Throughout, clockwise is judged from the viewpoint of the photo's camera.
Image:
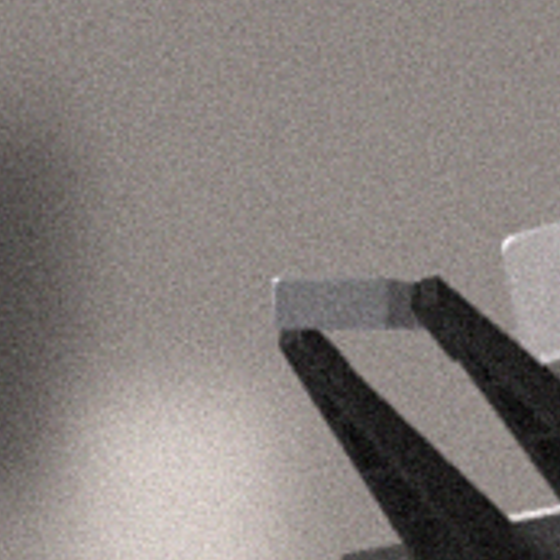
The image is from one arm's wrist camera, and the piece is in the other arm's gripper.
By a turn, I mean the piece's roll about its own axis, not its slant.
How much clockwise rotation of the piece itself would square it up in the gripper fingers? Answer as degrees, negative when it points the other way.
-15
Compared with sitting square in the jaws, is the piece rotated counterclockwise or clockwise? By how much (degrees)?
15° clockwise
